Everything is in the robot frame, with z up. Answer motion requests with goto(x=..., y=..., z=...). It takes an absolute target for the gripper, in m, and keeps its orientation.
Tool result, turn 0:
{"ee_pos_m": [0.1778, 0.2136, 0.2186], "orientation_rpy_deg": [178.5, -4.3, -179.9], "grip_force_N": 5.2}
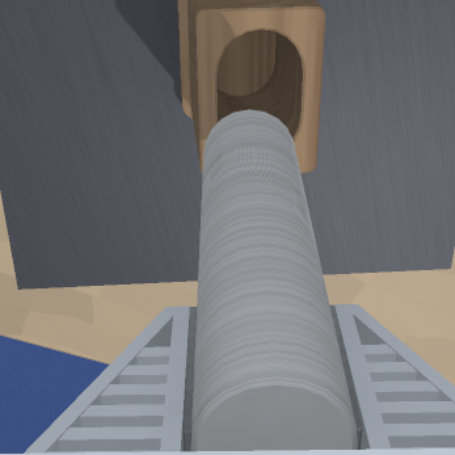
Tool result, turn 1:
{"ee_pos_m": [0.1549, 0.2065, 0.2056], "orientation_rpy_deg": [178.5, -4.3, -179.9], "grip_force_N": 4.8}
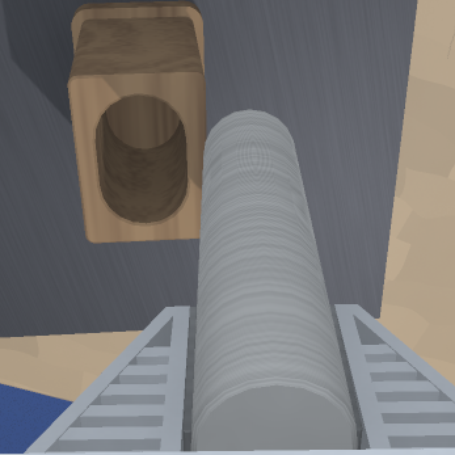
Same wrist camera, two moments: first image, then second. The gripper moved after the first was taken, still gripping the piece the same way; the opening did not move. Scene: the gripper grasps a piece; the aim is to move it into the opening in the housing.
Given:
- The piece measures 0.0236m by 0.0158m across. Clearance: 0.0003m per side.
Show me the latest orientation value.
[178.5, -4.3, -179.9]
